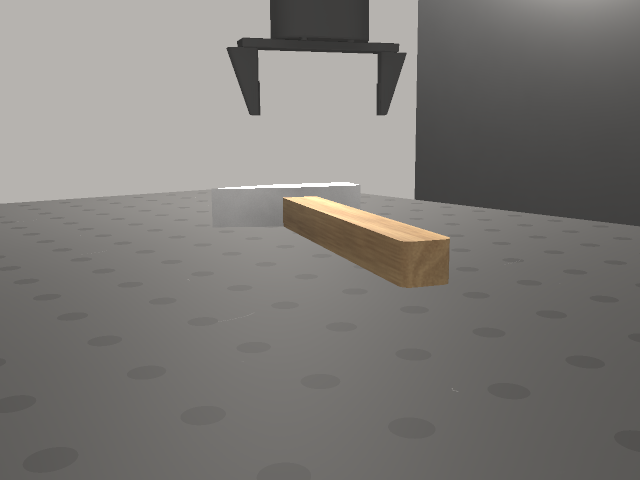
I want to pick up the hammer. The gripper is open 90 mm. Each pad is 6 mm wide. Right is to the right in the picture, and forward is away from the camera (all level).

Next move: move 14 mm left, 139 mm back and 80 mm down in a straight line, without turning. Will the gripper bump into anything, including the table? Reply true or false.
true
